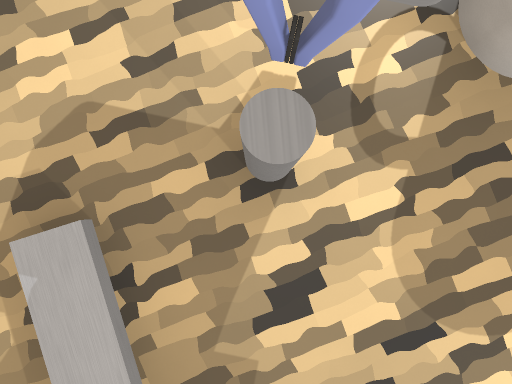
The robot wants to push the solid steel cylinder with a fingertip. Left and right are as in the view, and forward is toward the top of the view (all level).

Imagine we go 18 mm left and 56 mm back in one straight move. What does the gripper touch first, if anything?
The solid steel cylinder
